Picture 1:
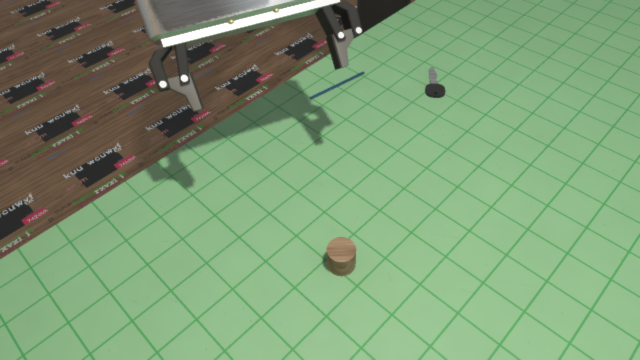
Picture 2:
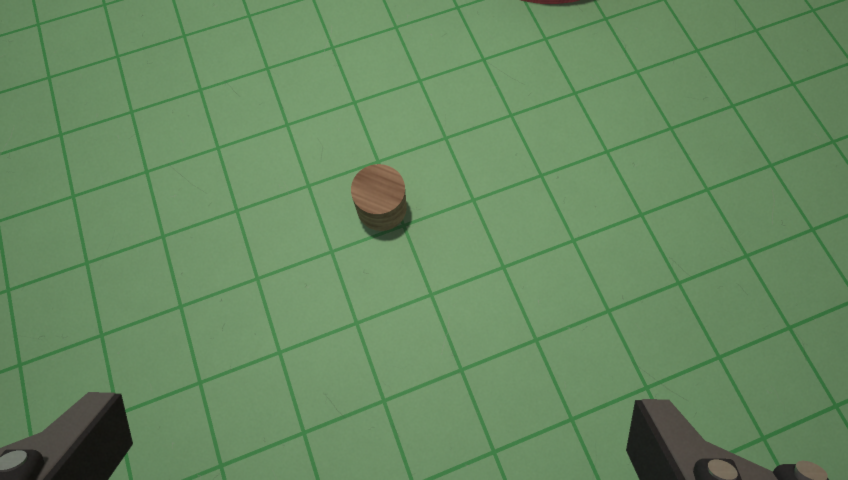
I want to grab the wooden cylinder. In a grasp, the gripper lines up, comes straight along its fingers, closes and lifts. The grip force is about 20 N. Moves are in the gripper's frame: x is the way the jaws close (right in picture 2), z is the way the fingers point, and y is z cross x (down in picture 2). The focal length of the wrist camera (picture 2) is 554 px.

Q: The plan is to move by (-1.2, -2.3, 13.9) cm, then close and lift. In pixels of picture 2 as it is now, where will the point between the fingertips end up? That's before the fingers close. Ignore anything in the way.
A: (376, 161)

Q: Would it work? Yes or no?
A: No

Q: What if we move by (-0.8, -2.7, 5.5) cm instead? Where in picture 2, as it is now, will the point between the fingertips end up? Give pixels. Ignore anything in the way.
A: (365, 218)

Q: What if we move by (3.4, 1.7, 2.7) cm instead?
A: (514, 408)
